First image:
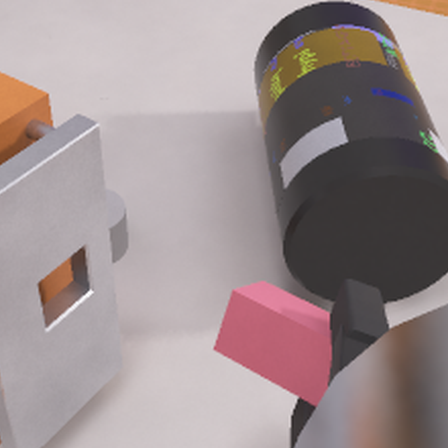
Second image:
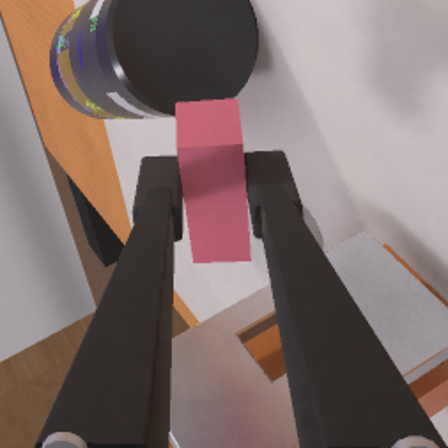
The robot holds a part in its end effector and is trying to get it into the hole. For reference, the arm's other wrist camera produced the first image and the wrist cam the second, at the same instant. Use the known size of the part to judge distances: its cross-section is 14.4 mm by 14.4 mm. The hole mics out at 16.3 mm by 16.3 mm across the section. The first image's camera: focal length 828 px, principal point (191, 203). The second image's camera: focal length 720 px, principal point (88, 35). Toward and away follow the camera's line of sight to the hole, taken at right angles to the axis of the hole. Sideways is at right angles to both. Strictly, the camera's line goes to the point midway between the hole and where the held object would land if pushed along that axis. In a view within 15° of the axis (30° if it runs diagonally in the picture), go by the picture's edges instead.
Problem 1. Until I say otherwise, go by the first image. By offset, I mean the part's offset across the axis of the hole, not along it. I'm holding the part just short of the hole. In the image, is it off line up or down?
up
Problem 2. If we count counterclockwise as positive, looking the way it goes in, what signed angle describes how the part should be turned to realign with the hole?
31°
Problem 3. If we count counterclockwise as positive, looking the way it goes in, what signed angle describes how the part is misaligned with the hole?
-31°
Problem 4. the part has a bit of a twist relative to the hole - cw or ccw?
cw
